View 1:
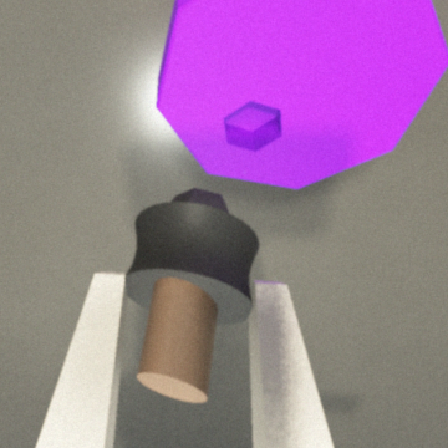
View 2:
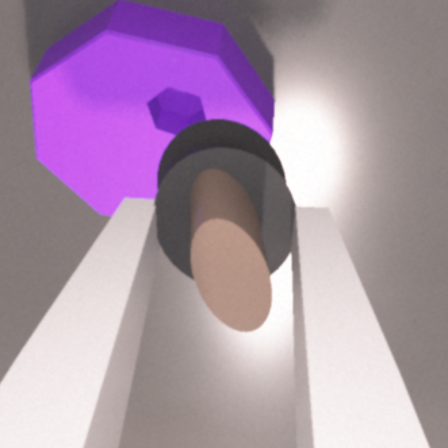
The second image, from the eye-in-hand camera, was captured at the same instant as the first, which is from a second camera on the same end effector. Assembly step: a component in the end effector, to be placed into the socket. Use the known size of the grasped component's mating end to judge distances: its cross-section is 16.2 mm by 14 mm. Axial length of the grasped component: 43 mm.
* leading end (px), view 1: (201, 202)
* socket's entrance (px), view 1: (253, 127)
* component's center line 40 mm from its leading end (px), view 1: (175, 373)
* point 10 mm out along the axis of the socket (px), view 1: (256, 150)
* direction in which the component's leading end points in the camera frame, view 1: [0.20, -0.85, 0.48]
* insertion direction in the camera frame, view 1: [0.08, -0.68, 0.72]
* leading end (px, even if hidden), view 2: (220, 170)
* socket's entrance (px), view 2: (177, 113)
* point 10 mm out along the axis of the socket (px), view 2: (171, 136)
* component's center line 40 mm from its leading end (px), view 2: (231, 269)
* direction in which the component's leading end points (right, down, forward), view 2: [-0.07, -0.55, 0.83]
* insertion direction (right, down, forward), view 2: [0.07, -0.76, 0.64]
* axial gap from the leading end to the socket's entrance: 25.7 mm
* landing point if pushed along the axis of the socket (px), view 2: (229, 104)
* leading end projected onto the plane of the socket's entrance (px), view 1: (199, 137)
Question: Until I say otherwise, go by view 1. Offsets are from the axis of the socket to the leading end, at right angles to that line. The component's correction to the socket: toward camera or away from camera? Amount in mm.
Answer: Toward camera, 1.2 mm.
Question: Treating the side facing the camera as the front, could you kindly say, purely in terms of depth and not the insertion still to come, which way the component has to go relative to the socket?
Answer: Toward the front
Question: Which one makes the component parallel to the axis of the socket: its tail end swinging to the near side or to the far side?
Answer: near side
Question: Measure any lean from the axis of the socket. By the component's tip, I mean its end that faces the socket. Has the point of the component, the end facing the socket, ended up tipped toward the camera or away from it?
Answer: Toward the camera
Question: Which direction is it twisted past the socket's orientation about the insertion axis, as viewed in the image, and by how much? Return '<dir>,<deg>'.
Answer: counterclockwise,6
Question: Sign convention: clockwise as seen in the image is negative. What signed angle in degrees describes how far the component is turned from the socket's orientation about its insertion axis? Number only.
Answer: 6
